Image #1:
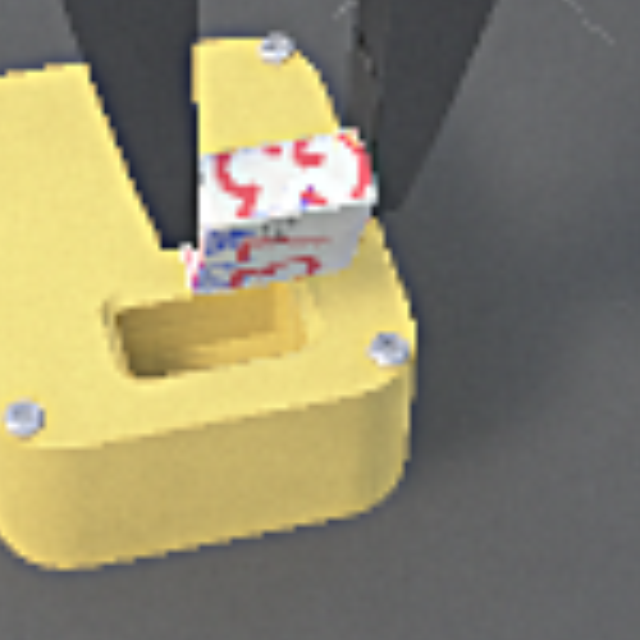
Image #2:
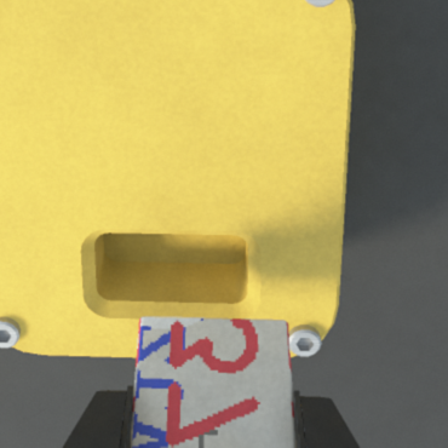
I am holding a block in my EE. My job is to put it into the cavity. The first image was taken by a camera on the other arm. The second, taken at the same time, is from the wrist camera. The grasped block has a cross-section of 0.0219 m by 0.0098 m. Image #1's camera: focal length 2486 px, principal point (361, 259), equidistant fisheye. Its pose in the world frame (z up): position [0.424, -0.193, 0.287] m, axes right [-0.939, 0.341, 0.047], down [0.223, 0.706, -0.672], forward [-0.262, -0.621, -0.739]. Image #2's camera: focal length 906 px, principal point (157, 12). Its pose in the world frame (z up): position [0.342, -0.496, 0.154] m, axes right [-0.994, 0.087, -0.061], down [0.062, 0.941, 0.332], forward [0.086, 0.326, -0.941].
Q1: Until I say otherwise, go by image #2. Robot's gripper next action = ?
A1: Swing the block's tail end 22° closer to the camera, pivoting on its leading end. Shift the block 7.0 mm left. Then slide it straight in.

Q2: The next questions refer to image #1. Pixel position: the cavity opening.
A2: (211, 320)

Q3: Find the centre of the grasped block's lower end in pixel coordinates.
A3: (263, 250)

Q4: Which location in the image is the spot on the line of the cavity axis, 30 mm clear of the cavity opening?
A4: (212, 167)

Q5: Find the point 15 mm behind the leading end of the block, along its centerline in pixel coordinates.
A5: (276, 208)

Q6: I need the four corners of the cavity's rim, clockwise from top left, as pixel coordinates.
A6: (111, 300), (288, 269), (313, 339), (131, 373)

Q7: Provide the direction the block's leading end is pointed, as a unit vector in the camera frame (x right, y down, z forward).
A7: [-0.14, 0.36, 0.92]

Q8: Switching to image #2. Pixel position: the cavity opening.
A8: (170, 275)

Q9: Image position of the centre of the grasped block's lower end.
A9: (213, 333)

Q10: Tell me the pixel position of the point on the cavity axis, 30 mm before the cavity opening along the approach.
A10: (160, 412)

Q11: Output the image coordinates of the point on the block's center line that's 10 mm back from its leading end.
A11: (212, 398)

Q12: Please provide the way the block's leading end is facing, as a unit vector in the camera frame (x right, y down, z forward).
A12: [0.05, -0.66, 0.75]

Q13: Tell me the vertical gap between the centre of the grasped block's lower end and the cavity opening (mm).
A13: 13.1

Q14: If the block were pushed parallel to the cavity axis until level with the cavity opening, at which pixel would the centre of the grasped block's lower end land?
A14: (213, 279)

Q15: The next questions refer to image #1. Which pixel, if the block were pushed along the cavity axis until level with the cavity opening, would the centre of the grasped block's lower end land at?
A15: (261, 314)
